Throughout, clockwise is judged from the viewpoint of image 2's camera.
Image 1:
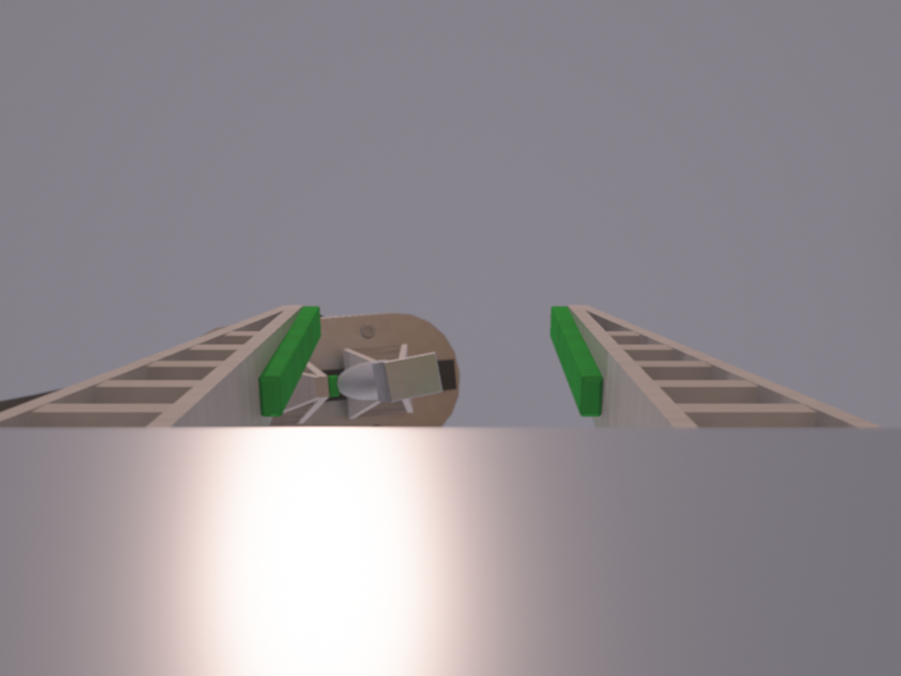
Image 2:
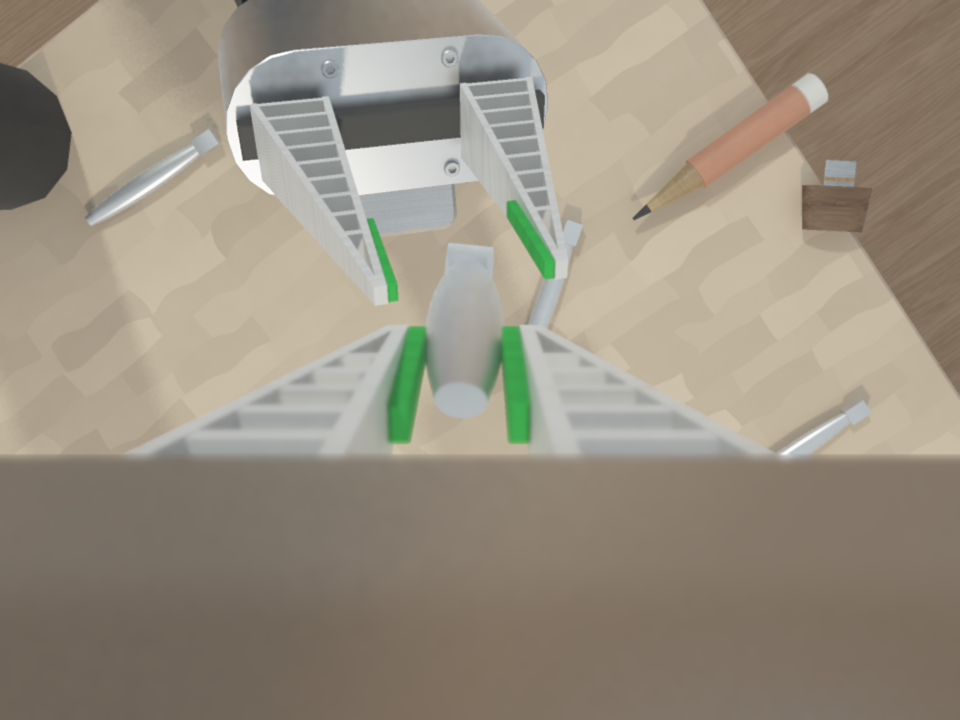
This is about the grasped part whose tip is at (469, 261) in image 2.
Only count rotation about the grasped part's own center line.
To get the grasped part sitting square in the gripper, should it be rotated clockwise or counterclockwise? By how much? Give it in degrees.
Counterclockwise, 6°

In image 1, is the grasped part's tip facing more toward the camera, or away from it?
Toward

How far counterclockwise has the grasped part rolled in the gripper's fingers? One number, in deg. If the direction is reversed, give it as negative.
-6
